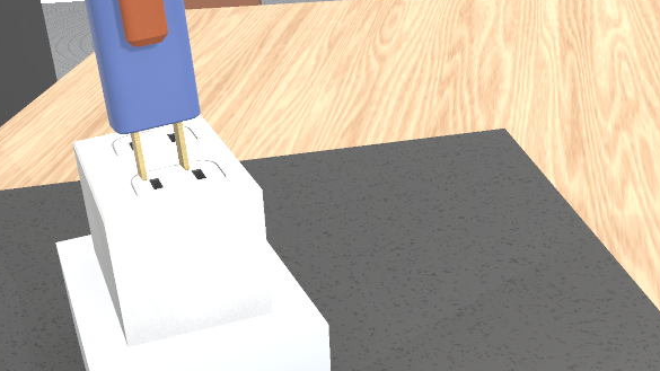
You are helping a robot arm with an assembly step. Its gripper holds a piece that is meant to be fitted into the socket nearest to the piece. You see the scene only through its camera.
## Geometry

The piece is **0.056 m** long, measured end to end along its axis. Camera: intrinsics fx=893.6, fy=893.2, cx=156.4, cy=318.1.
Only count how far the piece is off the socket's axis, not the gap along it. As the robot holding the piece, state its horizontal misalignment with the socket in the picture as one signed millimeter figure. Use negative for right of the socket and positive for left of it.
+3.6 mm

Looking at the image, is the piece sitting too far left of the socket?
Yes

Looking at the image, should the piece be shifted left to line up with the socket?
No

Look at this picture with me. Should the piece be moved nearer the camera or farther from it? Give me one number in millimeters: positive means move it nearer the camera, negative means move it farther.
+4.8 mm

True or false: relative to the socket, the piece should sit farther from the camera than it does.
False

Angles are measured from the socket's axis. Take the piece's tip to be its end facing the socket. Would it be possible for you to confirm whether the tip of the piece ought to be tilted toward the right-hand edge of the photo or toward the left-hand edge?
It ought to be tilted toward the left-hand edge.

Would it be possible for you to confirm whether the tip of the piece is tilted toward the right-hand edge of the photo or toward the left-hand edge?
It is tilted toward the right-hand edge.

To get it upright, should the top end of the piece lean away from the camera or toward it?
toward

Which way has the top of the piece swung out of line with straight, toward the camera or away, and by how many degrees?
Away from the camera, 6°
